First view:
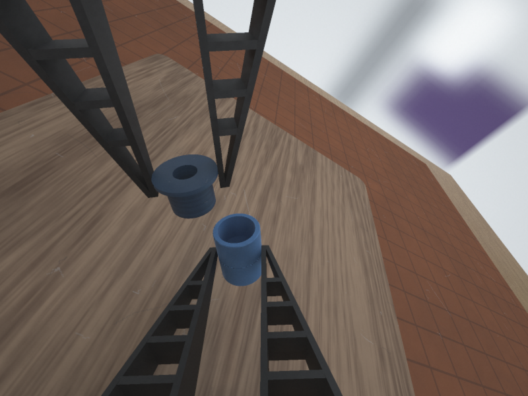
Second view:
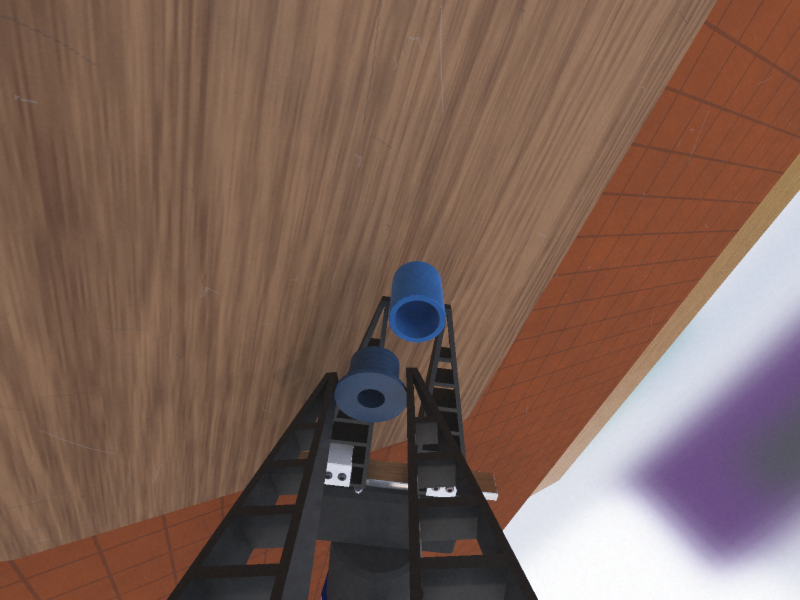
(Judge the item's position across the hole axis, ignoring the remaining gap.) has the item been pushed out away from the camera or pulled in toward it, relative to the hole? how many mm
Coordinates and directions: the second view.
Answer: pushed out away from the camera, 6 mm
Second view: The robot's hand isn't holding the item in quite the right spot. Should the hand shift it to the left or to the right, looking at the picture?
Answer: It should shift it to the right.
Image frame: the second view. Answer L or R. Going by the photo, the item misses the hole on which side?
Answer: L
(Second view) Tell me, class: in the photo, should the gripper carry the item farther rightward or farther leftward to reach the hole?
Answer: It should carry it farther rightward.
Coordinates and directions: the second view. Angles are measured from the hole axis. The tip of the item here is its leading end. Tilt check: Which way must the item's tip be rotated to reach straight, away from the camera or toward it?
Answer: The tip must be rotated 4° away from the camera.
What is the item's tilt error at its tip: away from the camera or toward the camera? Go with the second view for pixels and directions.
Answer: The tip is off by 4° toward the camera.
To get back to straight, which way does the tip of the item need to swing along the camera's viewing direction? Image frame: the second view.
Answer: Away from the camera
